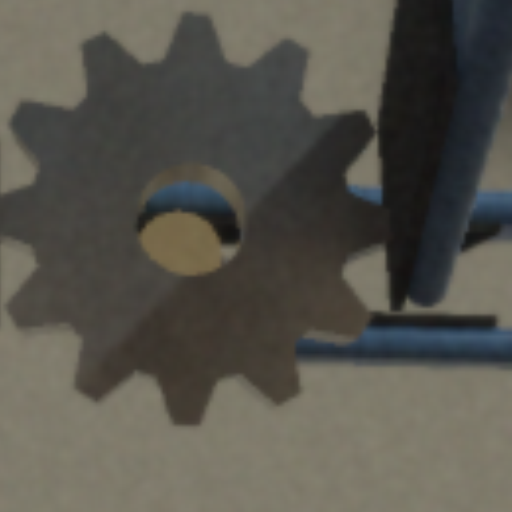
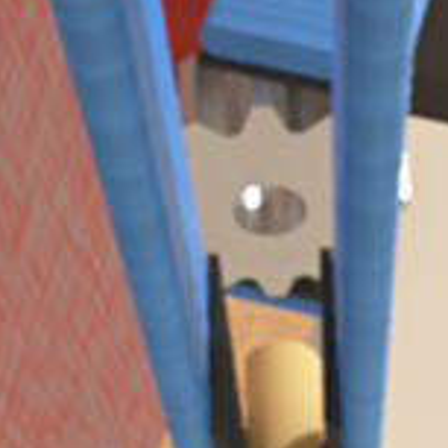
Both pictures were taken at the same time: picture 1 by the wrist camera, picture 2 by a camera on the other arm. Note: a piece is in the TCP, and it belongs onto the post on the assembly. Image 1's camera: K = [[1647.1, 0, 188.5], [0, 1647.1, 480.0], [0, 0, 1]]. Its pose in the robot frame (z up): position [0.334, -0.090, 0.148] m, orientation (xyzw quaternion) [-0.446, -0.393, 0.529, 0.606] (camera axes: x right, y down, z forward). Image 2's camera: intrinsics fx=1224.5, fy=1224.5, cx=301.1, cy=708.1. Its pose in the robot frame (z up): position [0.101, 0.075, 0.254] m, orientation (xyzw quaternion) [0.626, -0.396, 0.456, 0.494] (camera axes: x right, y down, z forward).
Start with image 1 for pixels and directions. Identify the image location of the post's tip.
(178, 255)
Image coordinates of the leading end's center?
(187, 234)
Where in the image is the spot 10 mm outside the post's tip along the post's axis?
(175, 244)
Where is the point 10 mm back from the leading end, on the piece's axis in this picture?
(191, 219)
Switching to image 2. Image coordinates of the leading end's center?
(270, 211)
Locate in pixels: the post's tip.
(281, 364)
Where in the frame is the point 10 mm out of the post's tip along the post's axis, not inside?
(278, 299)
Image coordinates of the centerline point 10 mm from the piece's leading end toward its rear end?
(268, 149)
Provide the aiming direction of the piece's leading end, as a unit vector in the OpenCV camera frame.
[0.04, 0.96, -0.29]
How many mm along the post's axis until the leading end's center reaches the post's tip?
23 mm
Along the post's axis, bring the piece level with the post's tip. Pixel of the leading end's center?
(276, 356)
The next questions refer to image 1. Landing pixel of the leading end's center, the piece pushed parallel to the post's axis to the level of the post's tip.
(193, 260)
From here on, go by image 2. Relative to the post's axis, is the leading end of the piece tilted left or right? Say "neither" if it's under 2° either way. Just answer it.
neither
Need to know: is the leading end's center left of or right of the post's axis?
Left
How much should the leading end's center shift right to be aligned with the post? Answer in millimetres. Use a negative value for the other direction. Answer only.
+1
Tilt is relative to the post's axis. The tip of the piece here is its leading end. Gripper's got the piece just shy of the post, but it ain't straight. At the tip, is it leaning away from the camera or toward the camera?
Away
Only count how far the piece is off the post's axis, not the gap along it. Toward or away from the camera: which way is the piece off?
Toward the camera
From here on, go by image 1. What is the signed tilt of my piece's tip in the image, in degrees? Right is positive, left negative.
-3.3°
